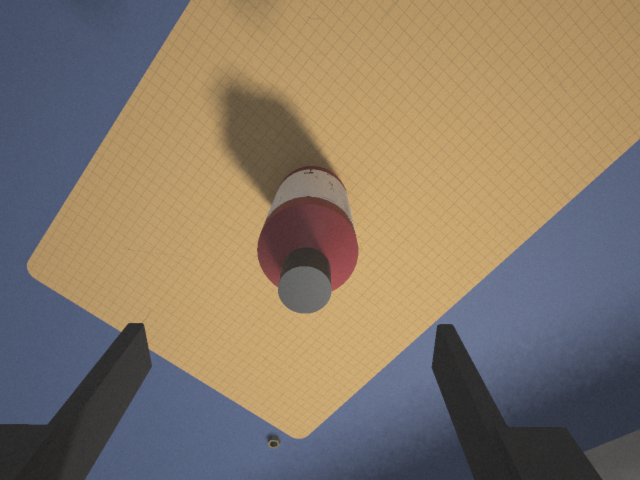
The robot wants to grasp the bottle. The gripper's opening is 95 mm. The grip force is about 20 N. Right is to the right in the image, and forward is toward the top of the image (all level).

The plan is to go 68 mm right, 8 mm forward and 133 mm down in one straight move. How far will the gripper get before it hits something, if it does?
About 114 mm
